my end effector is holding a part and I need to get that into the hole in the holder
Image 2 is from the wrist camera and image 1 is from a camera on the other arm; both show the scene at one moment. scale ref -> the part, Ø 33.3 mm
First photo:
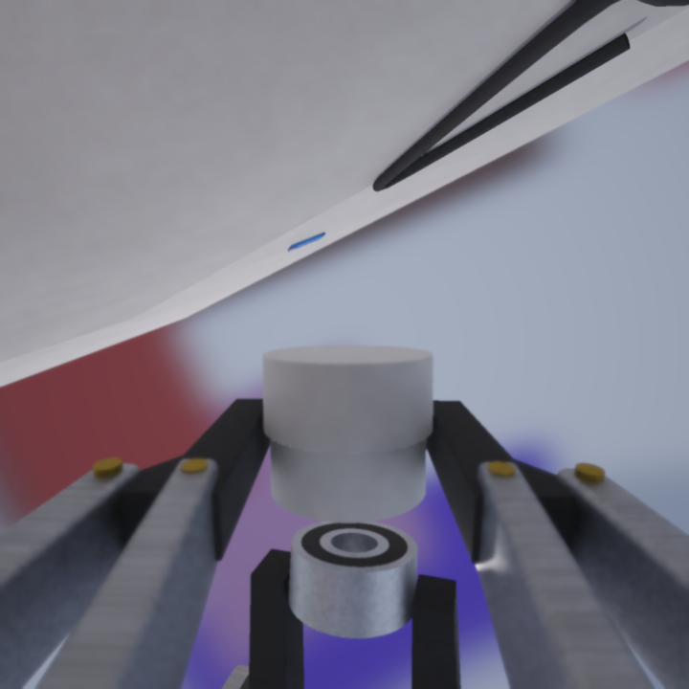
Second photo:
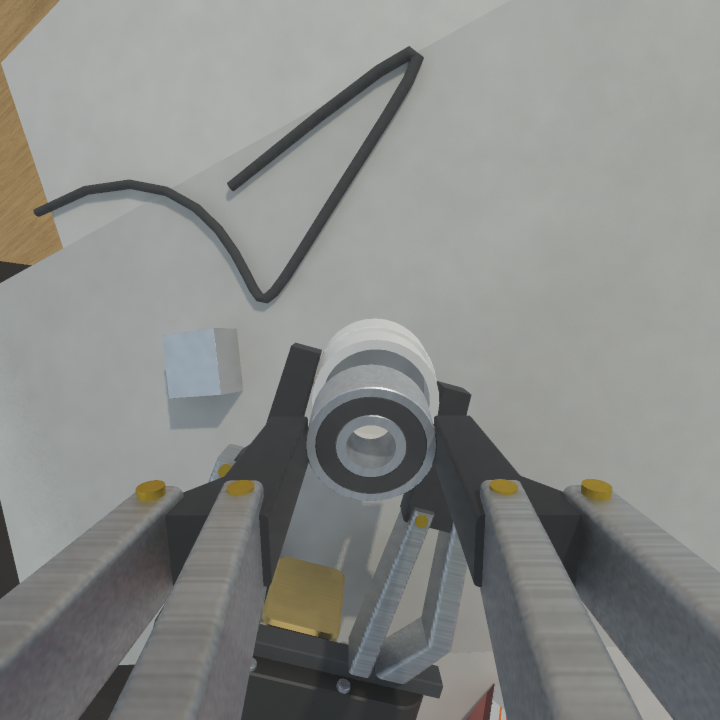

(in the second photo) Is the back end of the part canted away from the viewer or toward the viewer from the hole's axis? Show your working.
Leading end at (370, 419)
10 mm back along its center line: (370, 437)
If it were straight, that would be at (370, 433)
The difference has a component of 4.6 px away from the viewer
At about 3.57 px/mm, that's 4.6 / 3.57 = 1.3 mm
Its back end leans asin(1.3 / 10) = 7° that way, so its leading end points toward the viewer
Final answer: Away
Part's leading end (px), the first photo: (354, 542)
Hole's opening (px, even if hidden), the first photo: (348, 485)
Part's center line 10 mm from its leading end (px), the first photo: (352, 580)
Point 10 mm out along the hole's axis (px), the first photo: (348, 521)
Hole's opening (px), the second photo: (375, 402)
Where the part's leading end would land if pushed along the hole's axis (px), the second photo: (370, 401)
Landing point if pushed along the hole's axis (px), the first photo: (354, 485)
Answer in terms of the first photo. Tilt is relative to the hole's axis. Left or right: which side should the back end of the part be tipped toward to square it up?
Right
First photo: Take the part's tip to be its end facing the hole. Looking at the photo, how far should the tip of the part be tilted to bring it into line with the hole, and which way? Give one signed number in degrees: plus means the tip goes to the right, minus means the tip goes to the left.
-2°
